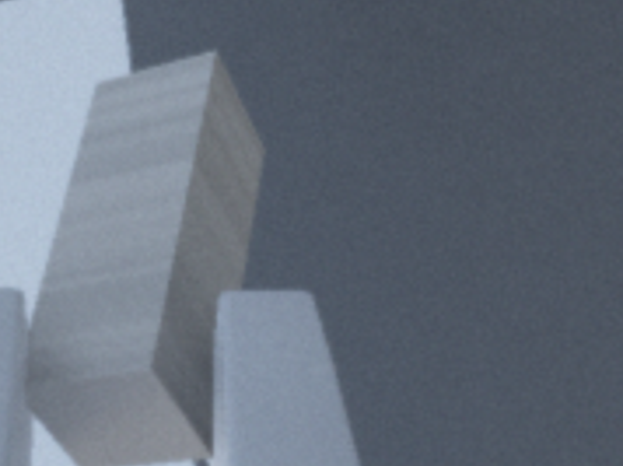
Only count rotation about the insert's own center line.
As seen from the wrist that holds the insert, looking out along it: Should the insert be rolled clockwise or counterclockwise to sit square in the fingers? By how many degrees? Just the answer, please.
26° clockwise
